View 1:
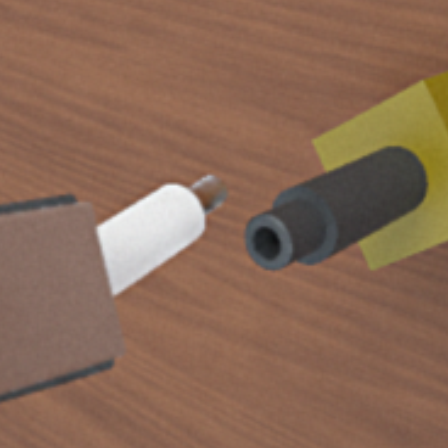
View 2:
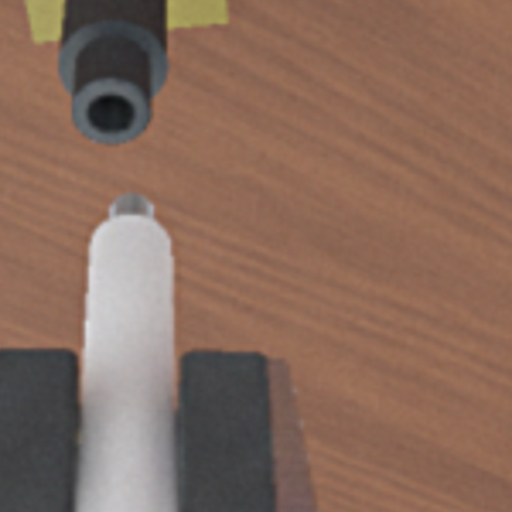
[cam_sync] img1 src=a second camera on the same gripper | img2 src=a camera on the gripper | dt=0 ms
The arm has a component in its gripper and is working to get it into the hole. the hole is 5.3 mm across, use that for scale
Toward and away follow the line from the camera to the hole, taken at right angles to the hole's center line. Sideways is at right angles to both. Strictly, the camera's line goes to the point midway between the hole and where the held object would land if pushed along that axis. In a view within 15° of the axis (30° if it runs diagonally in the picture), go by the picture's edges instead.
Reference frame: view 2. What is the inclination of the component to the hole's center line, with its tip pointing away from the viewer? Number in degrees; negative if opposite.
10
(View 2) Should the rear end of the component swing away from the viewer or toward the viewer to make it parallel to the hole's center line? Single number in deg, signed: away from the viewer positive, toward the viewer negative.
10
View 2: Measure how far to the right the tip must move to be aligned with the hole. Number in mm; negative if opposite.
-3
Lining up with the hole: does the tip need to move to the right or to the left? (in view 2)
Left
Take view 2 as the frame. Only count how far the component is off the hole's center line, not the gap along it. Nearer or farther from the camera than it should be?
farther
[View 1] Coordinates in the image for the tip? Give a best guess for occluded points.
x=215, y=189
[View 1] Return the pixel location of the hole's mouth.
x=266, y=243
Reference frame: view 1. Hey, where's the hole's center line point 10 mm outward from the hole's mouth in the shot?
x=224, y=262
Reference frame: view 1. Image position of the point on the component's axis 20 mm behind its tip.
x=129, y=246
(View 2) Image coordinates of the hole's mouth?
x=111, y=114
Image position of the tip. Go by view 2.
x=131, y=209
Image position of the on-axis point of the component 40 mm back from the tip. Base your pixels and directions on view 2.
x=128, y=429
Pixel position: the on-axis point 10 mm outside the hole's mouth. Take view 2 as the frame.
x=109, y=168
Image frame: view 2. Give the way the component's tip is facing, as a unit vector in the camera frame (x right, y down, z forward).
[0.02, -0.57, 0.82]
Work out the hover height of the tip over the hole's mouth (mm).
4 mm
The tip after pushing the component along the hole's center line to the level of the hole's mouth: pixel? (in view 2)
x=131, y=186
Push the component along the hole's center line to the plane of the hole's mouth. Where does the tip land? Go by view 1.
x=233, y=182
